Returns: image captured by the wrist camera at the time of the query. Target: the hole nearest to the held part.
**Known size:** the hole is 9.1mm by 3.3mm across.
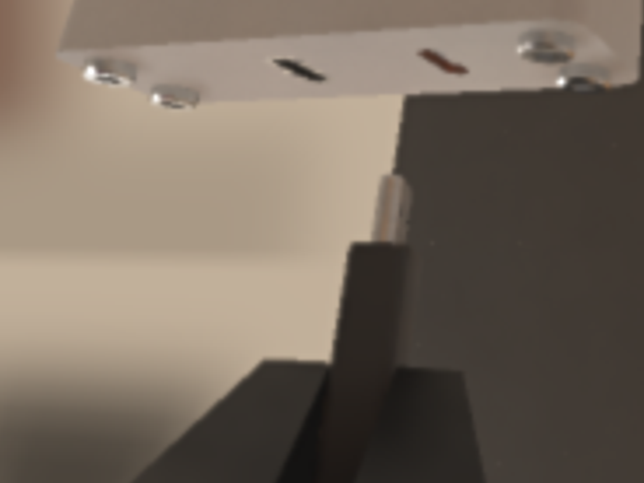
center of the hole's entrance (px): [443, 62]
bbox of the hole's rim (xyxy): [417, 49, 469, 74]

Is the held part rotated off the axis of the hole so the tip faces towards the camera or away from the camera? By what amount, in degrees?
1° away

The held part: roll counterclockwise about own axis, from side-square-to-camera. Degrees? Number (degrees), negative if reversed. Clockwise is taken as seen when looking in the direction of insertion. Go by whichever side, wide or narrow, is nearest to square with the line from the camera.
11
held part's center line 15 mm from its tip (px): [375, 333]

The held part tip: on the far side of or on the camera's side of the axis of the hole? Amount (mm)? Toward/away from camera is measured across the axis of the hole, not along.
1.7 mm to the far side
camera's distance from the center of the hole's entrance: 11.9 cm
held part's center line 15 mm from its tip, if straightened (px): [372, 333]
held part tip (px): [396, 181]
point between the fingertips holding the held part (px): [366, 384]
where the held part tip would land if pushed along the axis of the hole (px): [416, 63]

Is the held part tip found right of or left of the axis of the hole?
left

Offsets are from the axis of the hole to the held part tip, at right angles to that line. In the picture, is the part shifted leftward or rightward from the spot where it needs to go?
It's shifted leftward.
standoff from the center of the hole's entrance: 13.3 mm

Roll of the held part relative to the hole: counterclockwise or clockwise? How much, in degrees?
21° clockwise
